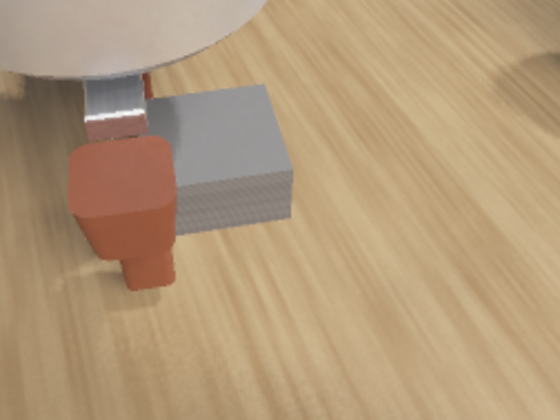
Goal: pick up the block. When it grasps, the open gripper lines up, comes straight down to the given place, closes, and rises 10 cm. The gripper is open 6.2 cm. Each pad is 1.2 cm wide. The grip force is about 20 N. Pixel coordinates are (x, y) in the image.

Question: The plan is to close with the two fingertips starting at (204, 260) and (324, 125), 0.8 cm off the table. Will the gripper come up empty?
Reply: Yes.
